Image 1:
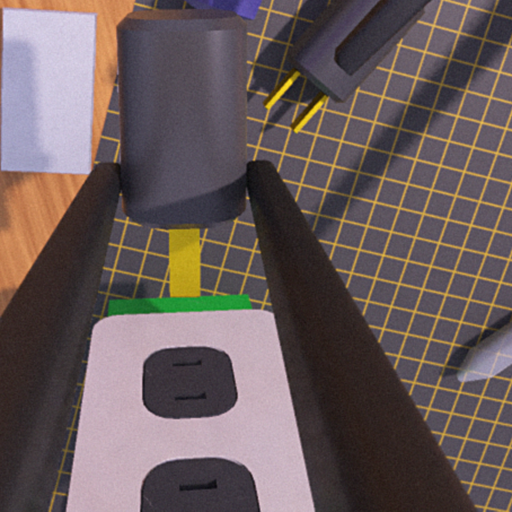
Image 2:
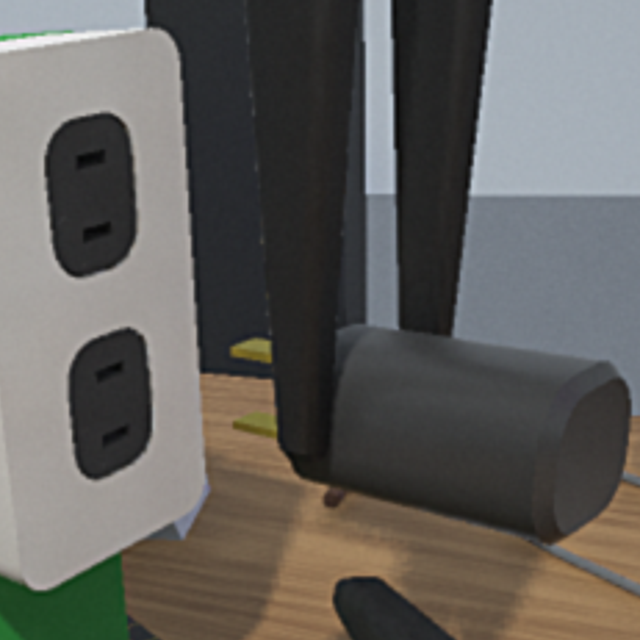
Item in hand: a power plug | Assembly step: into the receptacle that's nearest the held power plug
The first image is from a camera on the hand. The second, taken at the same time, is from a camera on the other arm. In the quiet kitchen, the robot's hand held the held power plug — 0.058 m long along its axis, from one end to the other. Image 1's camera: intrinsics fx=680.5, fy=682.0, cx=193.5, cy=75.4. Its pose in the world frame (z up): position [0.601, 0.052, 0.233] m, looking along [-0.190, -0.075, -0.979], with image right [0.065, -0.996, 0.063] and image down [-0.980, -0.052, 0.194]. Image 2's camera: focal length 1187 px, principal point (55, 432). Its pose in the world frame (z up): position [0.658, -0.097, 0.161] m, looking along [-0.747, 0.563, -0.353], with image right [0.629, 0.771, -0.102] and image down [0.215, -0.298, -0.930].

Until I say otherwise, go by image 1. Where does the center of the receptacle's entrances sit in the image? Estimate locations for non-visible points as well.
(188, 378)

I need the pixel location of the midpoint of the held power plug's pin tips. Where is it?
(185, 281)

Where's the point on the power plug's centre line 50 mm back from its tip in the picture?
(182, 55)

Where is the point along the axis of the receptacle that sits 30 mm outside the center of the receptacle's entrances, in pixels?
(187, 262)

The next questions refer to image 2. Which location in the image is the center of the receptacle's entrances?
(113, 404)

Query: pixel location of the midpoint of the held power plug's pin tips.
(242, 383)

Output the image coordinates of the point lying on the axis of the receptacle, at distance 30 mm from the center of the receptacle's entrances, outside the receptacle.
(240, 435)

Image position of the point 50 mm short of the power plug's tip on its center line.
(532, 443)

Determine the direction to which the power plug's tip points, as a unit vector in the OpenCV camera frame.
[-0.69, -0.19, 0.70]

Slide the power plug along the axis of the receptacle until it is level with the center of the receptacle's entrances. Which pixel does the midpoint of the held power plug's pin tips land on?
(112, 356)

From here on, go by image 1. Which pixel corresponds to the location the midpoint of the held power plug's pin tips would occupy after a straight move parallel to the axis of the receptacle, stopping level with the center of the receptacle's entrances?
(186, 404)

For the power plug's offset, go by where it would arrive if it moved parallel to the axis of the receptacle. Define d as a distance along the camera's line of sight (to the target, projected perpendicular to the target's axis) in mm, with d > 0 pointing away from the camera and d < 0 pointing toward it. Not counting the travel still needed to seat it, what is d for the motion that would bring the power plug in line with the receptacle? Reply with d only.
9.1

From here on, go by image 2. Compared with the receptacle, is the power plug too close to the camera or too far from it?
Too close
